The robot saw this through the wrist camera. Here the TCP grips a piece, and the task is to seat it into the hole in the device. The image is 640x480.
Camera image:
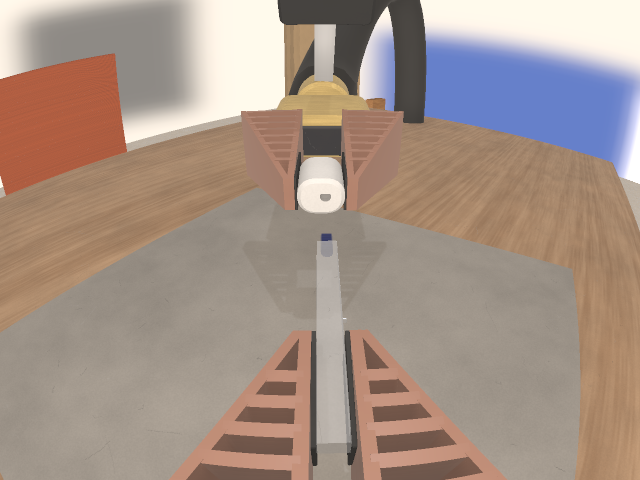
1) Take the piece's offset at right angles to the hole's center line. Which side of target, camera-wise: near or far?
Far.
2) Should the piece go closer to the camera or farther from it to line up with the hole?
Closer
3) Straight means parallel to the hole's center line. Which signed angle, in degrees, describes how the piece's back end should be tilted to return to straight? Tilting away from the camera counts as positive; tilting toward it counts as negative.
+4°
